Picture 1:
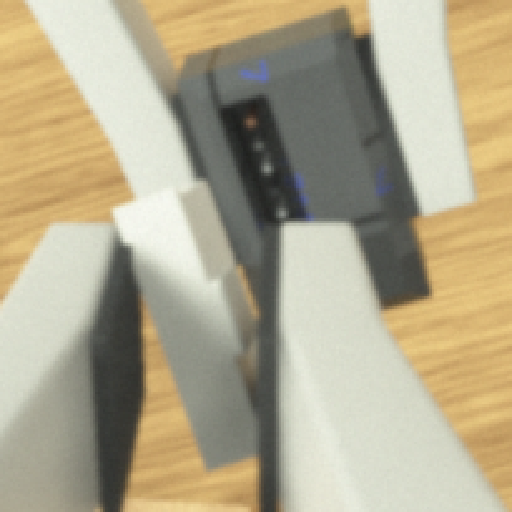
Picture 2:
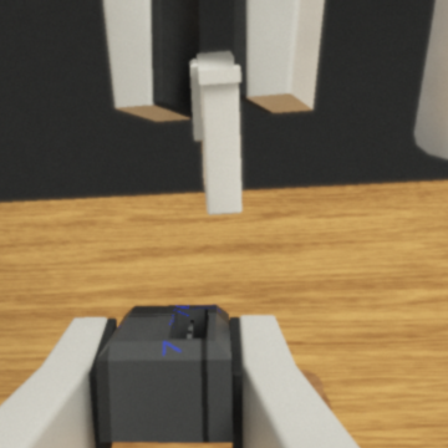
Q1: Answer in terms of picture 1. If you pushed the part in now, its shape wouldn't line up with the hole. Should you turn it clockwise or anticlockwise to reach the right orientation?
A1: Turn it clockwise.
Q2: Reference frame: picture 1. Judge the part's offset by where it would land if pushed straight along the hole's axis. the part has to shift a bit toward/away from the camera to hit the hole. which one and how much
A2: toward, 4.2 mm
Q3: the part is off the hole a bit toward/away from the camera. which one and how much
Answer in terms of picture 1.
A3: away, 4.2 mm
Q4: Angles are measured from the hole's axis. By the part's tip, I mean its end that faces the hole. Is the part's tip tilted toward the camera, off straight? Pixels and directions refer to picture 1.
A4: No.
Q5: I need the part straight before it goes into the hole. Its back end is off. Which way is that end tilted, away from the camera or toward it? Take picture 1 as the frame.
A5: Toward the camera.
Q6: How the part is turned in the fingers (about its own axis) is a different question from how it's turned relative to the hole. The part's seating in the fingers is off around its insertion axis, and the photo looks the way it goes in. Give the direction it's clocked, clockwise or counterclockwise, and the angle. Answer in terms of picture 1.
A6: counterclockwise, 19°
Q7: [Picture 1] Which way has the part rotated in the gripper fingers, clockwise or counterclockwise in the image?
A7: Counterclockwise
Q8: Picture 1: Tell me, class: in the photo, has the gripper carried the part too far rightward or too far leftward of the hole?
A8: It has carried it too far leftward.
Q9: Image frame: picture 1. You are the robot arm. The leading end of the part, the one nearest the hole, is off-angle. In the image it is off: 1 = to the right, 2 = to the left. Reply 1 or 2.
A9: 1
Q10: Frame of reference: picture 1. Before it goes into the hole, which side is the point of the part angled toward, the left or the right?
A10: It's angled toward the right.
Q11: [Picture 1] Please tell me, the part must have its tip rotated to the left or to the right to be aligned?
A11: To the left.
